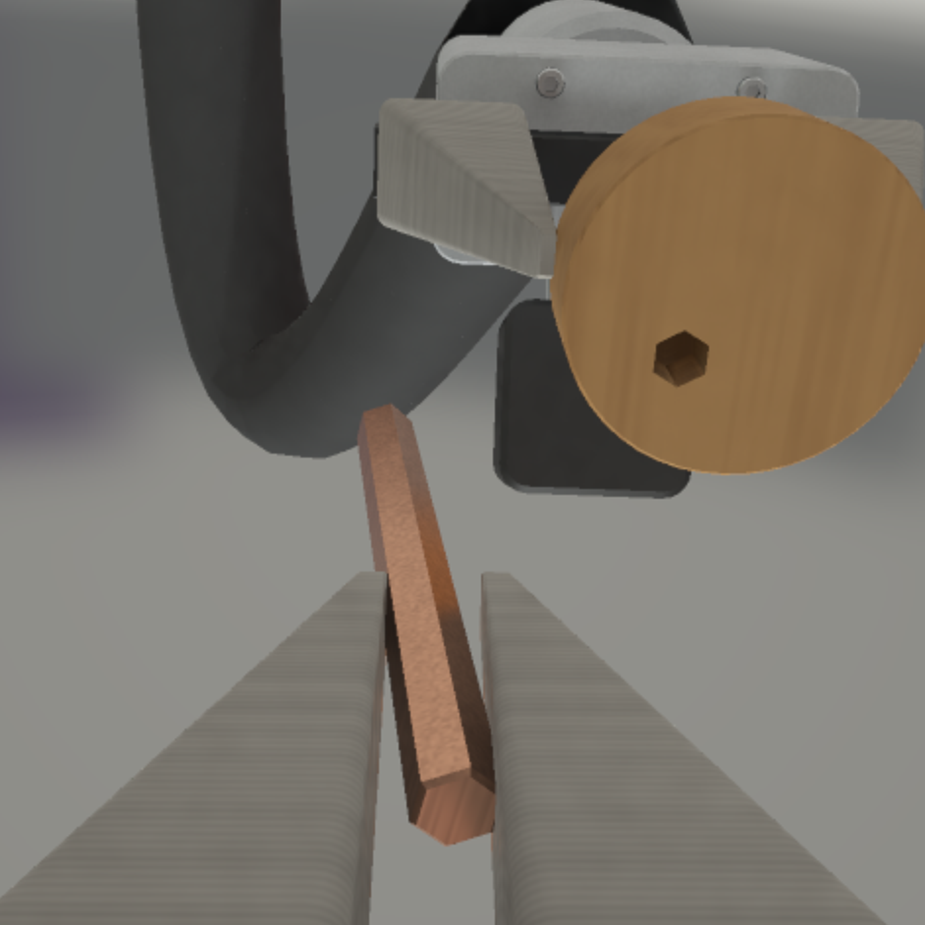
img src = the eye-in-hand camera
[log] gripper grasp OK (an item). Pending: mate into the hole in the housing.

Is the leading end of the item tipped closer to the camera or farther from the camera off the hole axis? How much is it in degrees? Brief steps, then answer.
Leading end at (384, 428)
50 mm back along its center line: (438, 710)
If it were straight, that would be at (351, 710)
The difference has a component of 19.8 px farther from the camera
At about 12.23 px/mm, that's 19.8 / 12.23 = 1.6 mm
Its rear end leans asin(1.6 / 50) = 2° that way, so its leading end points closer to the camera
Answer: 2° closer
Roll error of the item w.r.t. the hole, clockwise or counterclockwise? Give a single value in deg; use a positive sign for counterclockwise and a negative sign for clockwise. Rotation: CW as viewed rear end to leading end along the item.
-12
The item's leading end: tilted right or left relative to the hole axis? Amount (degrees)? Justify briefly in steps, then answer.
Leading end at (384, 428)
50 mm back along its center line: (438, 710)
If it were straight, that would be at (351, 710)
The difference has a component of 82.5 px right
At about 14.39 px/mm, that's 82.5 / 14.39 = 5.7 mm
Its rear end leans asin(5.7 / 50) = 7° that way, so its leading end points left
Answer: 7° left
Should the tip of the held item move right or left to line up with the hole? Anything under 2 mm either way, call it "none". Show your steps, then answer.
Leading end at (384, 428), hole at (681, 359)
Gap along the axis ≈ 9.6 mm
Pushed straight in, it lands at (387, 396)
Its miss has a component of 294.5 px left
Scale that way ≈ 8.66 px/mm
Offset = 294.5 / 8.66 = 34.0 mm
Answer: right
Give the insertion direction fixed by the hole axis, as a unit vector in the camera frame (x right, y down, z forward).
[0.00, -0.40, 0.92]
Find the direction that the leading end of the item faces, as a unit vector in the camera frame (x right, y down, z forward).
[-0.12, -0.40, 0.91]
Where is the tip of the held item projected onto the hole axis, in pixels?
(698, 388)
